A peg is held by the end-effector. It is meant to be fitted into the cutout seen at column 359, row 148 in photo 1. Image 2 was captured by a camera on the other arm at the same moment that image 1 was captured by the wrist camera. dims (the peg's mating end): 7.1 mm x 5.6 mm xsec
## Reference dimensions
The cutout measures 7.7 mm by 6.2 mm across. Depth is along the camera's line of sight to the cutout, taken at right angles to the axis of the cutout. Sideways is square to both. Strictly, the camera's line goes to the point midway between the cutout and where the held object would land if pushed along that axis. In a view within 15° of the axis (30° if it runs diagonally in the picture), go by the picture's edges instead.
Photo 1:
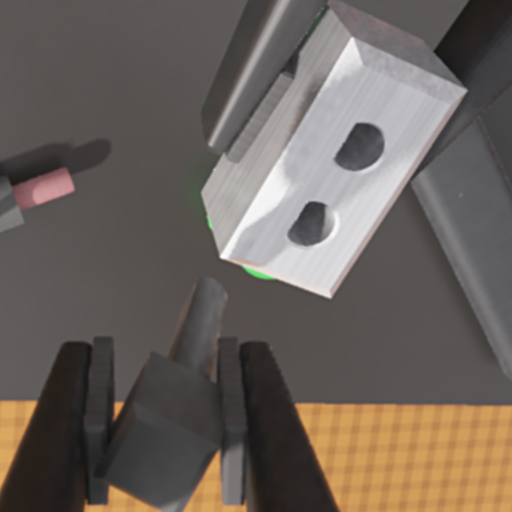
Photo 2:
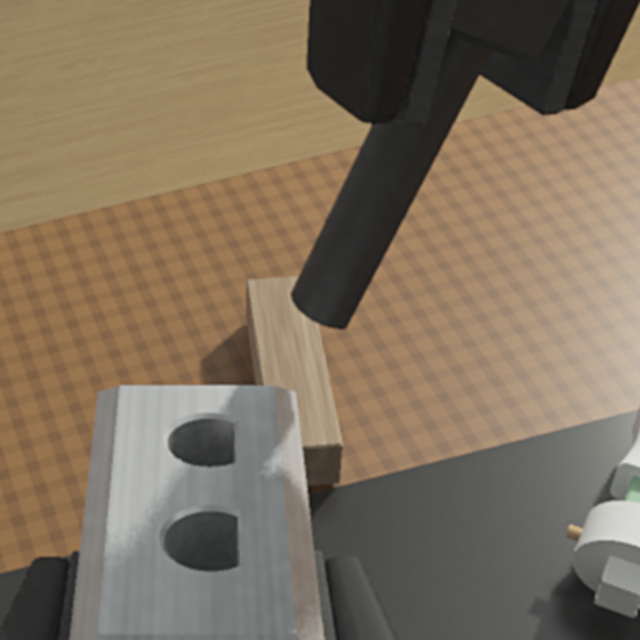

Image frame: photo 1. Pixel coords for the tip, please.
(202, 299)
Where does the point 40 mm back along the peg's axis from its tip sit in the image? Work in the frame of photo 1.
(161, 442)
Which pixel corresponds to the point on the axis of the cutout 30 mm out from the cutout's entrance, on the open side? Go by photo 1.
(431, 267)
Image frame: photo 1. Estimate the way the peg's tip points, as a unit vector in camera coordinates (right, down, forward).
[0.15, -0.25, 0.96]
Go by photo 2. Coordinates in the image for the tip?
(324, 305)
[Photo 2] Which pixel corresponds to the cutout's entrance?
(210, 537)
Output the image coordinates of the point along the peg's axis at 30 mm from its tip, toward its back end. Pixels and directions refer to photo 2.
(462, 32)
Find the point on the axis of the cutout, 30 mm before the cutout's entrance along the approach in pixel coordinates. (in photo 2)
(213, 205)
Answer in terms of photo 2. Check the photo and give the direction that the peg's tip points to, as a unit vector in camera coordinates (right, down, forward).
[-0.33, 0.74, 0.58]
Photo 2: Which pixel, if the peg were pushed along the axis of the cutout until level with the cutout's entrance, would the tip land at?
(321, 354)
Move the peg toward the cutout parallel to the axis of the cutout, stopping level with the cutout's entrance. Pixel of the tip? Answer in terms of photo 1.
(196, 277)
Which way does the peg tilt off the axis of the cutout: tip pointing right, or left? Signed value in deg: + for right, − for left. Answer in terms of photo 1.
9
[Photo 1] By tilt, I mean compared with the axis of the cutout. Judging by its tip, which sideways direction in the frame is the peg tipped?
Right
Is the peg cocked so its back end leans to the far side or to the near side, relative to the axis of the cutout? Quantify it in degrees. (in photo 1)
near side, 18°
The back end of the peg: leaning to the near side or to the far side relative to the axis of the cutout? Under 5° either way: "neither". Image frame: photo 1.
near side
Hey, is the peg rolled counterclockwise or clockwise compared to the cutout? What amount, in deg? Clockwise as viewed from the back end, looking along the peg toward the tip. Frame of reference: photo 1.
counterclockwise, 1°
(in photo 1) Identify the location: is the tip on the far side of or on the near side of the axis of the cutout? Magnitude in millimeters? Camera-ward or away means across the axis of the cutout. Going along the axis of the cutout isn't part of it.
far side, 10.0 mm
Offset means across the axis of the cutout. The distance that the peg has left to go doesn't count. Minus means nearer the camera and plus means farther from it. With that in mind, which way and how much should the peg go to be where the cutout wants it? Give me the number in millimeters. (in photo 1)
-10.0 mm
